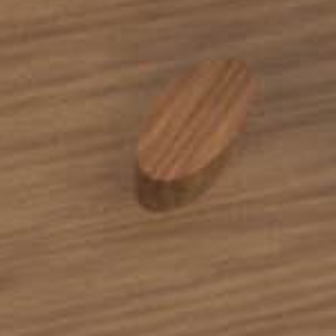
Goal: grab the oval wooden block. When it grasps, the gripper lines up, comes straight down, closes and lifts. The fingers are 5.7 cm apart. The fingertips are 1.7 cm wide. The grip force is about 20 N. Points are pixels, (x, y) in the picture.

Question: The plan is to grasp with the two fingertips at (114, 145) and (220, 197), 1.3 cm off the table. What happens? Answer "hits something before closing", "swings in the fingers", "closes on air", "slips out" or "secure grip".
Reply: secure grip
